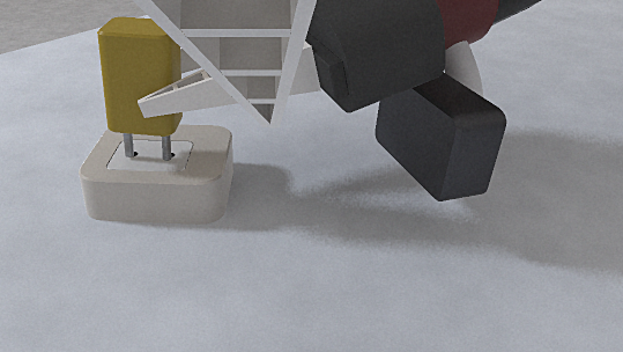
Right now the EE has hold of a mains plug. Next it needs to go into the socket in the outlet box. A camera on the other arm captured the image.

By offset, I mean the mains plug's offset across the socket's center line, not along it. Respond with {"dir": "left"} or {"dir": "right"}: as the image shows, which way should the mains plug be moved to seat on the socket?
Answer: {"dir": "right"}

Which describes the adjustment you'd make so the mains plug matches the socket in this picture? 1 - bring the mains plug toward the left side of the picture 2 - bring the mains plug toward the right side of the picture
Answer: 2

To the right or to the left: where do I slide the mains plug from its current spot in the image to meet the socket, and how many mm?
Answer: To the right, 1.6 mm

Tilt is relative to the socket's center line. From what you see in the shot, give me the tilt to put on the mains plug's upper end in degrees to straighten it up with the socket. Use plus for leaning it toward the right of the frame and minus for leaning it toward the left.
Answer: -3°

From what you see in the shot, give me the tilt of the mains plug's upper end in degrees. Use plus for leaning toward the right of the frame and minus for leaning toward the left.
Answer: 3°

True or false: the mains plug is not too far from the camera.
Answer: True

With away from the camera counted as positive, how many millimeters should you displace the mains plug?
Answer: 3.7 mm

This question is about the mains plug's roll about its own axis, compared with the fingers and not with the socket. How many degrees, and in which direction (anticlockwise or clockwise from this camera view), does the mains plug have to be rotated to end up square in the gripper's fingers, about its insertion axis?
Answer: 23°, anticlockwise
